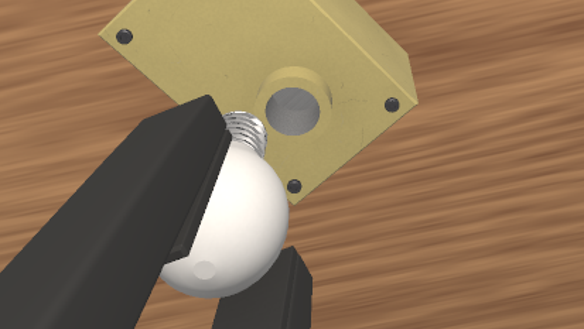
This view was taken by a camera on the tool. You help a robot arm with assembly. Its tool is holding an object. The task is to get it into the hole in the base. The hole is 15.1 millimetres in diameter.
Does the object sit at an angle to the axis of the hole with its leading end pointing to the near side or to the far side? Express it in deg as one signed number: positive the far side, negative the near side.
1

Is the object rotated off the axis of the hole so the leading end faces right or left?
left

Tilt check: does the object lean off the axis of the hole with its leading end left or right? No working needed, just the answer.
left

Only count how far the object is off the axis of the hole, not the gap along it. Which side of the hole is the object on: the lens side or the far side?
the lens side

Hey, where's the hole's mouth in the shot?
(292, 111)

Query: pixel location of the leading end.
(238, 135)

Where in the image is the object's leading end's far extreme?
(233, 159)

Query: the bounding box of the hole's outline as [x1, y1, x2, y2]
[265, 87, 319, 135]

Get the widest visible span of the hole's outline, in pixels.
55 px

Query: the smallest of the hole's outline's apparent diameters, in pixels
48 px

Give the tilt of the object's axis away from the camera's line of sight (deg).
31°

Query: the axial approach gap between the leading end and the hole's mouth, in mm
22.1 mm

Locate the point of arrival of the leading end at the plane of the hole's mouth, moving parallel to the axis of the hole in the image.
(252, 92)
